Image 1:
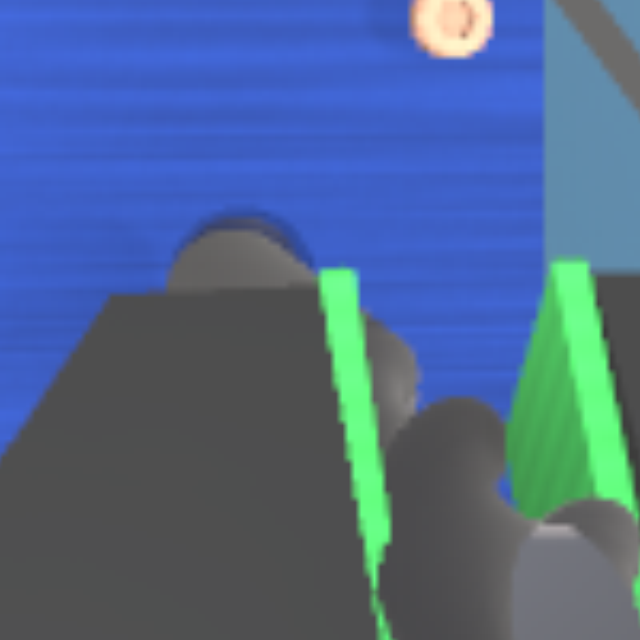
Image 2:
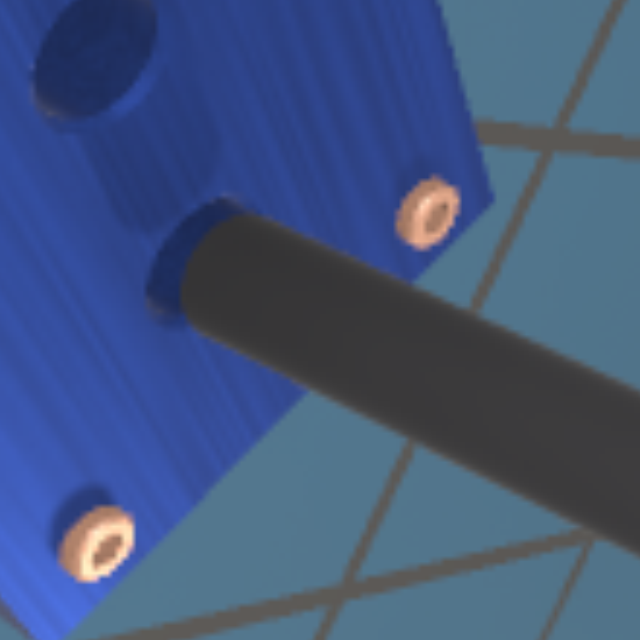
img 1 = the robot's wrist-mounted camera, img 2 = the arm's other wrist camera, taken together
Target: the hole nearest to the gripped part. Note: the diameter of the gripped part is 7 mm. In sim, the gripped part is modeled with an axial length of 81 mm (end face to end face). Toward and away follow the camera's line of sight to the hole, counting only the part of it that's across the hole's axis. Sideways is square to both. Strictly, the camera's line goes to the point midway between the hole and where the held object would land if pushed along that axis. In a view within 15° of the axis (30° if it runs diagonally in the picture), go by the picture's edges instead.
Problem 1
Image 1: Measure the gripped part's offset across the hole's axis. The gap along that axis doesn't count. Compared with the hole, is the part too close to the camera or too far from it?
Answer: Too close
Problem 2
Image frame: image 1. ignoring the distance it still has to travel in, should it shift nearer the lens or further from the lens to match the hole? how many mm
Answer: further from the lens, 1.1 mm
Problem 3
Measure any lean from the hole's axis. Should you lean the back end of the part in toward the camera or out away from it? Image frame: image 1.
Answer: away
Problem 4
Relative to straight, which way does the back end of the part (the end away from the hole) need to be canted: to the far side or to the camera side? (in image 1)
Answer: Far side
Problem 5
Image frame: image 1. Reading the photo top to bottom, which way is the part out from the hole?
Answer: Toward the bottom
